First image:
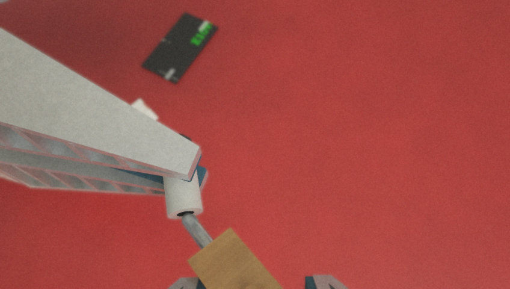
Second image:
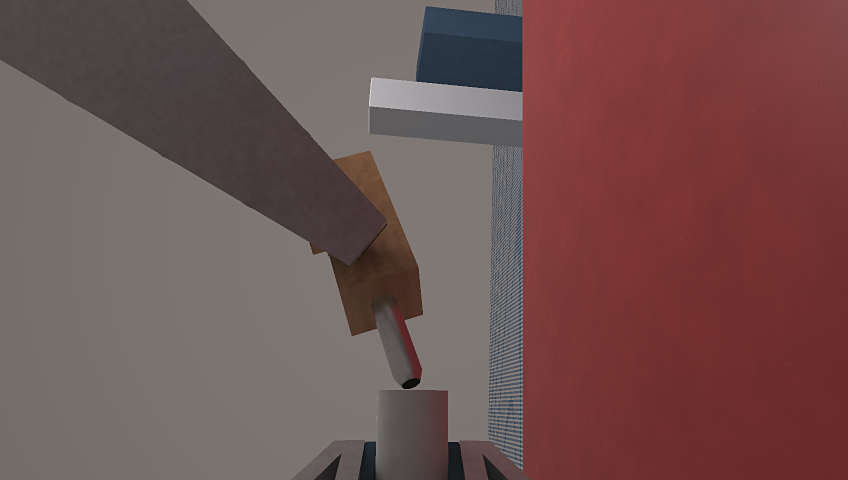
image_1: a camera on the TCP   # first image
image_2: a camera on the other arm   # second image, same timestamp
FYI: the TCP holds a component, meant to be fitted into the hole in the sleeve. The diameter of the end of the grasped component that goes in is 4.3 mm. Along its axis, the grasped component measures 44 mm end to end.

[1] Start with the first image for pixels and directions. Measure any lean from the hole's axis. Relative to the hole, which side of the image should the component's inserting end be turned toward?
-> Right
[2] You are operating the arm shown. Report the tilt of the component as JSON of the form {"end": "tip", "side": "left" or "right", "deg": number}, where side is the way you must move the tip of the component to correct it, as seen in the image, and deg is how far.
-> {"end": "tip", "side": "right", "deg": 23.5}
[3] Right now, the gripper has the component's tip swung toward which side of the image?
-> Left
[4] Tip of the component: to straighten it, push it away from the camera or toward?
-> Toward
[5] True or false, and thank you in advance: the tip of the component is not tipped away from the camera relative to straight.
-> False
